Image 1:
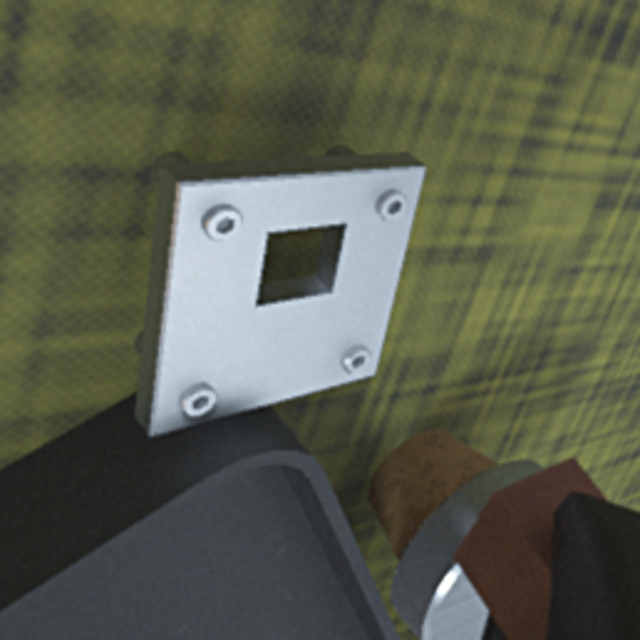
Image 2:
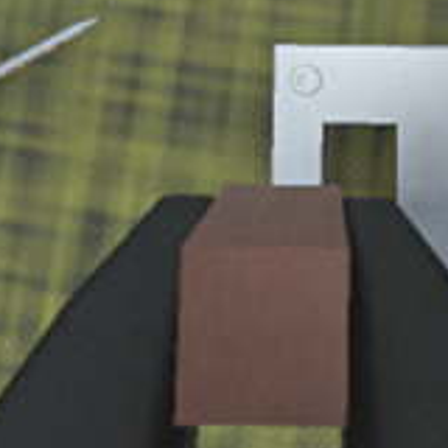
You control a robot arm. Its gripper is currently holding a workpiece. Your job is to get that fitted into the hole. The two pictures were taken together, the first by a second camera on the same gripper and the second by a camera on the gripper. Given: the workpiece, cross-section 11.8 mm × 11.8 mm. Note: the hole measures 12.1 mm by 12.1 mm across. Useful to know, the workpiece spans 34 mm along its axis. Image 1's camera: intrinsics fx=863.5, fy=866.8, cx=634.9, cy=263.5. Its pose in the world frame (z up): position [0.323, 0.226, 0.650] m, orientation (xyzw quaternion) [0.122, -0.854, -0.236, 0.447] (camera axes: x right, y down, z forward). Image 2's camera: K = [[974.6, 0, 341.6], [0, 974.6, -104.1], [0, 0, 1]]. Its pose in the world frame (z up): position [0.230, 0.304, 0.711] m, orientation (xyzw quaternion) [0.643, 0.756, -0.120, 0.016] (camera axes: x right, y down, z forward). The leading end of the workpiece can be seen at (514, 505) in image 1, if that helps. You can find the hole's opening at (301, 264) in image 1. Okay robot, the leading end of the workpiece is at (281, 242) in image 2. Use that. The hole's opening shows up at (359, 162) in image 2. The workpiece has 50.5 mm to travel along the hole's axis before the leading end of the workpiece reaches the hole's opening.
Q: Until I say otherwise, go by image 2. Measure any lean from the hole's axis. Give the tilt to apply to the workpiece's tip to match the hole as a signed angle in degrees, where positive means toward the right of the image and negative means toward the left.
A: +12°
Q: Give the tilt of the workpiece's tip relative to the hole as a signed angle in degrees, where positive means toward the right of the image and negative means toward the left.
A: -12°
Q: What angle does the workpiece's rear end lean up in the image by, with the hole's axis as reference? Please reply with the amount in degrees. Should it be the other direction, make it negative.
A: 0
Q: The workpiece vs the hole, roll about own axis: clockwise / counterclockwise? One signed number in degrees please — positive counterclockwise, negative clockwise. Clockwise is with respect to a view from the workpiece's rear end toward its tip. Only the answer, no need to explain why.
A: 0
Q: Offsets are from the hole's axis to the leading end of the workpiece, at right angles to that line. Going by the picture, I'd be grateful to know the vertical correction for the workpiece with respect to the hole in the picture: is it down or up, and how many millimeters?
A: Up, 3.1 mm
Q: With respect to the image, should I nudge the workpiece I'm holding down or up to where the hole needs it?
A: up
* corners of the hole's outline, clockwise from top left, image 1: (267, 232), (347, 222), (332, 293), (254, 307)
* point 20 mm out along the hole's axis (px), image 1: (381, 343)
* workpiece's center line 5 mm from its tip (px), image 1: (540, 542)
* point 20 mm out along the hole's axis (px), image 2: (335, 177)
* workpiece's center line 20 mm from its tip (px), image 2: (272, 288)
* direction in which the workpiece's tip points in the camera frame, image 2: [-0.02, 0.16, 0.99]
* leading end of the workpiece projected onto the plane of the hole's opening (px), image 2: (359, 182)
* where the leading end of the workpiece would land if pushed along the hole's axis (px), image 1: (281, 268)
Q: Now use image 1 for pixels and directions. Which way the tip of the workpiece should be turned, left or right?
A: It should be turned to the left.
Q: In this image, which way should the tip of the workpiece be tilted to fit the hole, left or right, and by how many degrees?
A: Left, 8 degrees
